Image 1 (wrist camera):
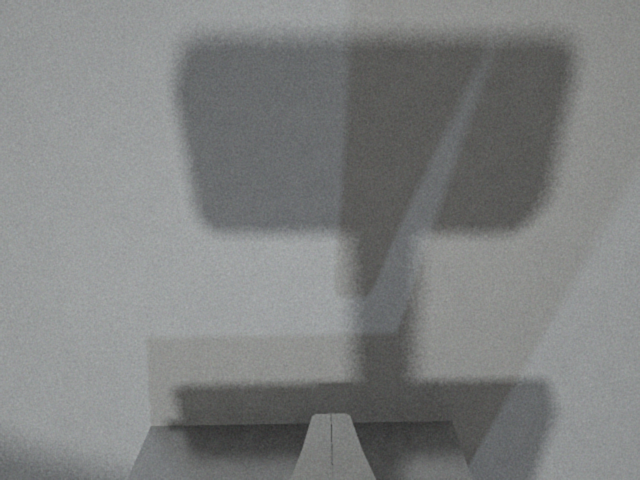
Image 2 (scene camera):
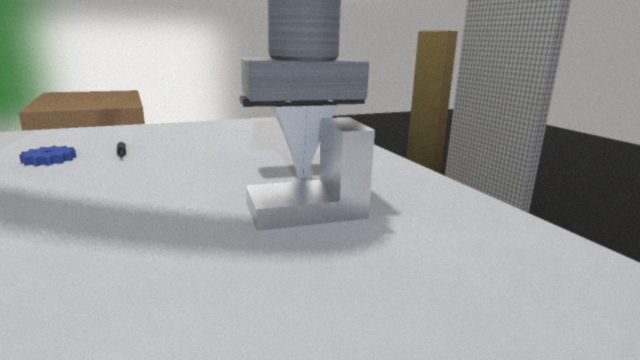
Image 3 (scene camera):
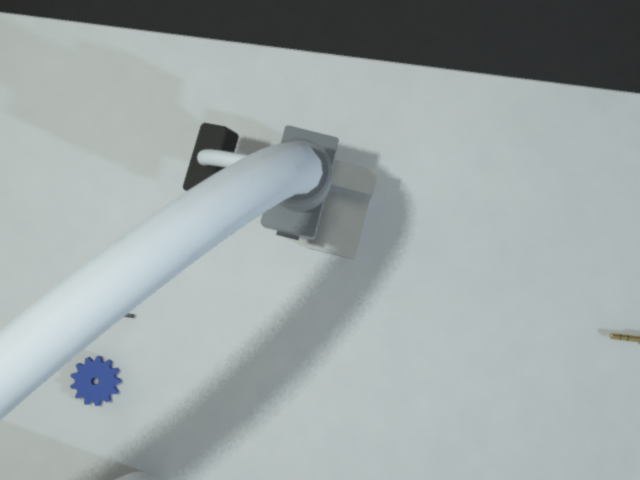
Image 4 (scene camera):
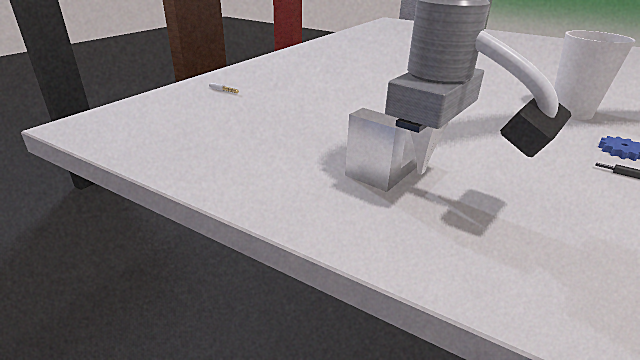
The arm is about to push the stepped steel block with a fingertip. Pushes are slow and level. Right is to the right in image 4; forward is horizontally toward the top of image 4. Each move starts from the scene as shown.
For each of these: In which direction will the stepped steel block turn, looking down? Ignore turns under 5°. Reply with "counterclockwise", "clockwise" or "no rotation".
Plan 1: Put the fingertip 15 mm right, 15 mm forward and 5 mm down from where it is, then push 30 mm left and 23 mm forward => counterclockwise
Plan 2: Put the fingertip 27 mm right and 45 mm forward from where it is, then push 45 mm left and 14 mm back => counterclockwise
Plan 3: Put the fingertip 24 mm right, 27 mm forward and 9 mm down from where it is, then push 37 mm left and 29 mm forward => counterclockwise
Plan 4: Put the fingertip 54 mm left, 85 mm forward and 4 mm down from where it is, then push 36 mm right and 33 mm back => clockwise
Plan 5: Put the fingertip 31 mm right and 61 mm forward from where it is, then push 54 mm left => counterclockwise
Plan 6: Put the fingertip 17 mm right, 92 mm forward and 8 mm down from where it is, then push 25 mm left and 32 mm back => no rotation
